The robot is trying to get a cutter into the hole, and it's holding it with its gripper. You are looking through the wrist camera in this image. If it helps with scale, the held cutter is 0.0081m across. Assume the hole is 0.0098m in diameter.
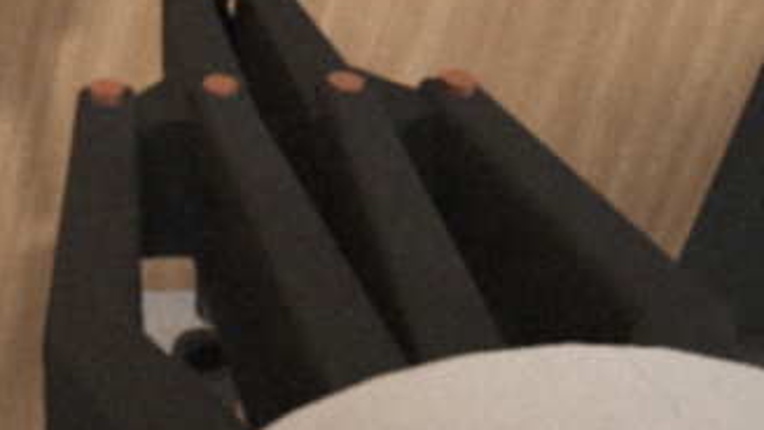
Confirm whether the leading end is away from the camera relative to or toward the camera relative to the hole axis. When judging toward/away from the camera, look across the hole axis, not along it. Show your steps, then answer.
Leading end at (213, 314), hole at (204, 353)
Gap along the axis ≈ 12.7 mm
Pushed straight in, it lands at (212, 365)
Its miss has a component of 10.6 px toward the camera
Scale that way ≈ 3.85 px/mm
Offset = 10.6 / 3.85 = 2.8 mm
Final answer: Toward
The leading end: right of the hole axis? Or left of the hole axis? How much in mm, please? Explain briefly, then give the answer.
Leading end at (213, 314), hole at (204, 353)
Gap along the axis ≈ 12.7 mm
Pushed straight in, it lands at (212, 365)
Its miss has a component of 8.4 px right
Scale that way ≈ 4.75 px/mm
Offset = 8.4 / 4.75 = 1.8 mm
Final answer: 1.8 mm right
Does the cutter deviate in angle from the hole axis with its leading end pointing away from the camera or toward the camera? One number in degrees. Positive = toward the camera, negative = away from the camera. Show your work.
If it were straight, the cutter would be seen about 48° from end-on
It's seen about 48° from end-on
Its back end leans 48 - 48 = 0°
Final answer: 0
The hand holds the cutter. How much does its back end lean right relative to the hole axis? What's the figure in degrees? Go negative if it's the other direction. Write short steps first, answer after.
Leading end at (213, 314)
10 mm back along its center line: (214, 272)
If it were straight, that would be at (214, 272)
The difference has a component of 0.0 px left
At about 4.92 px/mm, that's 0.0 / 4.92 = 0.0 mm
Its back end leans asin(0.0 / 10) = 0° that way
Final answer: 0
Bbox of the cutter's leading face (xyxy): [198, 302, 229, 326]
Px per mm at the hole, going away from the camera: 3.8
